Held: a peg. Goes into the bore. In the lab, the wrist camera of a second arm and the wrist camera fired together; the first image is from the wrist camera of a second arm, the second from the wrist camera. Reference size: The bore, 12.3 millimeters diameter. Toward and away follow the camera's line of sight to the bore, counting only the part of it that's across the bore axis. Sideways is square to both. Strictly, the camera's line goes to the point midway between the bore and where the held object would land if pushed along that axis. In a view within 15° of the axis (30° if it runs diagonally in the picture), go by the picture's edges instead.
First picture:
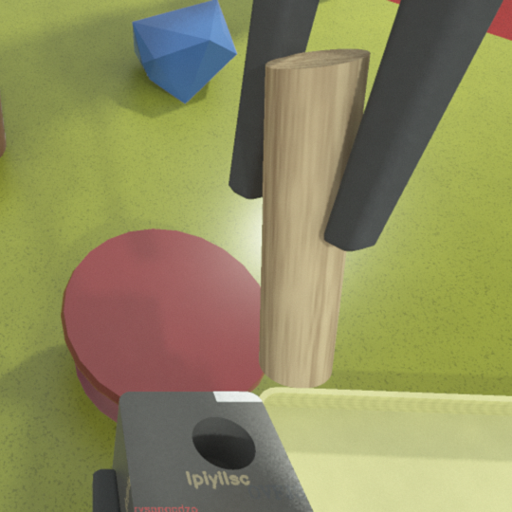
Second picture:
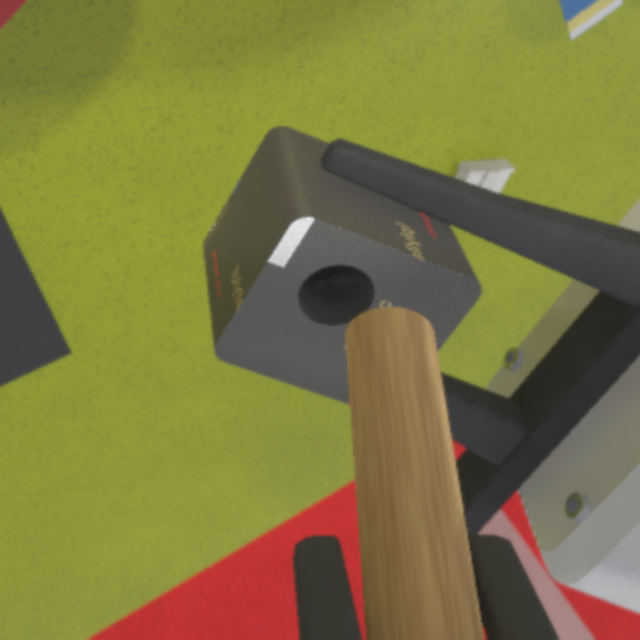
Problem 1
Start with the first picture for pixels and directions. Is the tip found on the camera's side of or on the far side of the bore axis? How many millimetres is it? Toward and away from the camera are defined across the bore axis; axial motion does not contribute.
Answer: 6.1 mm to the far side
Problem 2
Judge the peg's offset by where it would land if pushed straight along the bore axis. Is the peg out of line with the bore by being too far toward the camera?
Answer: No
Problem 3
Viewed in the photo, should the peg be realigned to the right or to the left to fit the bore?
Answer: Left
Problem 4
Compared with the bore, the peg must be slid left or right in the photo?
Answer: Left
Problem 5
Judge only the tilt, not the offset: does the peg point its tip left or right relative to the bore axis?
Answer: right
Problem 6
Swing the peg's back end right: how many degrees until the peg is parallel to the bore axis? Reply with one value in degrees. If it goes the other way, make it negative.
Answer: +11
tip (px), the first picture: (294, 364)
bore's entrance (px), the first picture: (223, 442)
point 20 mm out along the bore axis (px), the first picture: (244, 369)
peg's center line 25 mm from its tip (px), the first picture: (302, 243)
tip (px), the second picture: (389, 336)
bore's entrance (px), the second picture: (336, 295)
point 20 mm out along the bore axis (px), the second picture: (362, 385)
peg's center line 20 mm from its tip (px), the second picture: (404, 465)
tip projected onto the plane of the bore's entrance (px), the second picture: (358, 249)
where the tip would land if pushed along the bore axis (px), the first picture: (267, 436)
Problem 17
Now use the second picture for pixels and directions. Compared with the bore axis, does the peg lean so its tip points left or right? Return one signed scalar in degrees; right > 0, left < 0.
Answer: +10
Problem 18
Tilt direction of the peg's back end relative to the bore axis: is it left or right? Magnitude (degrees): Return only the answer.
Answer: 10° left
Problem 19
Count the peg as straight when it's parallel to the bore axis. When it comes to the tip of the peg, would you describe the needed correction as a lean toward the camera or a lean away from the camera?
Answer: Away
